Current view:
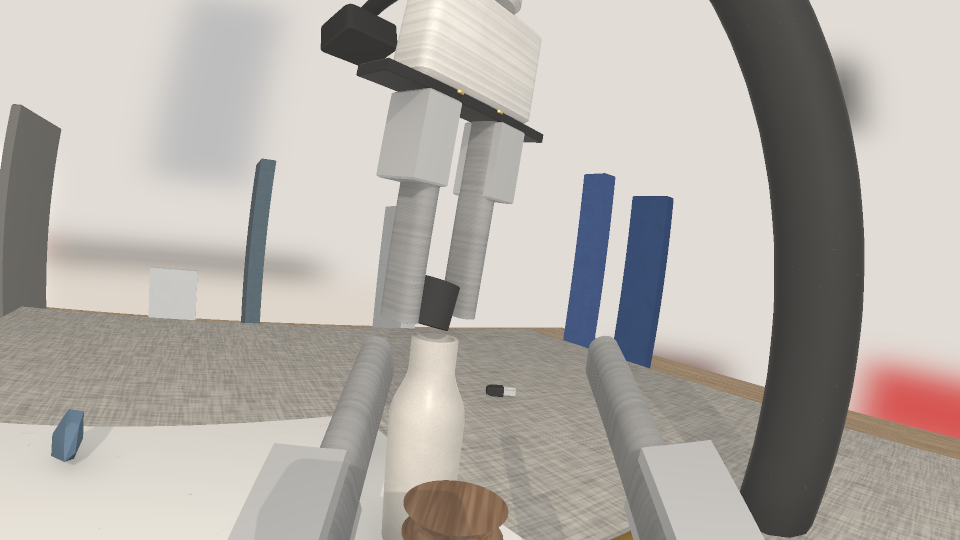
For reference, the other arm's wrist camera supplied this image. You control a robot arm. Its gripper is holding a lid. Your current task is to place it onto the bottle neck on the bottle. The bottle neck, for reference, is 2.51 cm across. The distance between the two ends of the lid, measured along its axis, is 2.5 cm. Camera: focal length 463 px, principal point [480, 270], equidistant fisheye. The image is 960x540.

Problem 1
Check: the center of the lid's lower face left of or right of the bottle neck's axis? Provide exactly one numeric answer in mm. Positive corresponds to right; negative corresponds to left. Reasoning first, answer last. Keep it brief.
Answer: Lower end at [421, 323], bottle neck at [435, 337]
Gap along the axis ≈ 5.5 mm
Pushed straight on, it lands at [420, 333]
Its miss has a component of 15.1 px left
Scale that way ≈ 1.86 px/mm
Offset = 15.1 / 1.86 = 8.1 mm
Final answer: -8.1

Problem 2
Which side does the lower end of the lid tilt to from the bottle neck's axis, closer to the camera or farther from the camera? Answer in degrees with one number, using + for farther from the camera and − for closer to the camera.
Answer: -12
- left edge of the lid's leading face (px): [395, 316]
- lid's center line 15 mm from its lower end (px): [429, 297]
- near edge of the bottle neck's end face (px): [435, 342]
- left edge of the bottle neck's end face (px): [412, 334]
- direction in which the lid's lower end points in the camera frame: [-0.26, 0.95, -0.17]
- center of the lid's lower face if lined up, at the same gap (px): [436, 327]
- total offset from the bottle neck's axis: 9.4 mm
